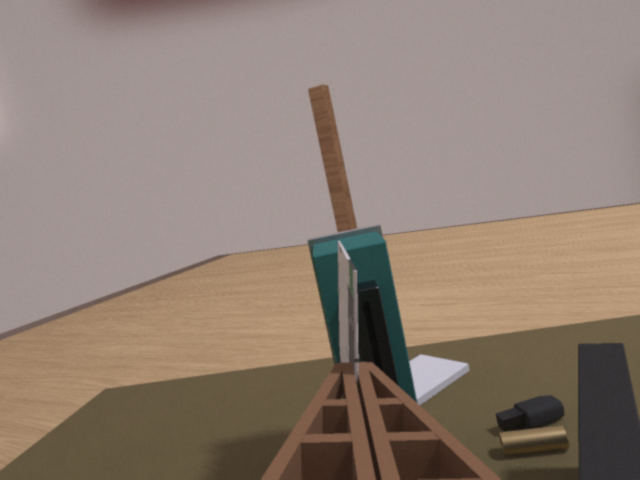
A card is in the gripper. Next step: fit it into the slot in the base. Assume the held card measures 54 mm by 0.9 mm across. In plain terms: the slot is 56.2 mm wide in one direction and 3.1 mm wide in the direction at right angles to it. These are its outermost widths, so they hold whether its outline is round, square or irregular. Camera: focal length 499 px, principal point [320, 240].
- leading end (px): [340, 307]
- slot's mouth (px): [378, 363]
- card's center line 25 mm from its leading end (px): [343, 322]
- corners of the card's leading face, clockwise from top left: [337, 244], [340, 244], [342, 369], [340, 369]
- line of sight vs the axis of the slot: 22 degrees
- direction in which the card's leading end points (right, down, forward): [-0.01, -0.08, 1.00]
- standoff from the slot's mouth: 9.1 mm
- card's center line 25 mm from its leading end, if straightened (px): [343, 326]
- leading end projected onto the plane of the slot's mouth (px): [339, 301]
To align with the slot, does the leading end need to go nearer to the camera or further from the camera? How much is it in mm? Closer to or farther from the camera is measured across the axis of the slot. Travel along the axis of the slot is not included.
30.8 mm further
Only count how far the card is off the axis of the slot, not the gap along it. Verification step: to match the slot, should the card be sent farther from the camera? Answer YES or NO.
YES
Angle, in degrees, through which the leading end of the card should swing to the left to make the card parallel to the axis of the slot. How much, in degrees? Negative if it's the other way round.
-1
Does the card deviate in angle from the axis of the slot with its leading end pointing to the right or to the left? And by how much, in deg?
1 degree left
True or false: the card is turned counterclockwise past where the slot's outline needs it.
False
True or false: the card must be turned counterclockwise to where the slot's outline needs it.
True
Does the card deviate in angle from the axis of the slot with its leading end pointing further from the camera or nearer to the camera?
further
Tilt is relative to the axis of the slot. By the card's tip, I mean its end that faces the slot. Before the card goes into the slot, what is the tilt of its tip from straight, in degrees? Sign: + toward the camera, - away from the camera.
-3°
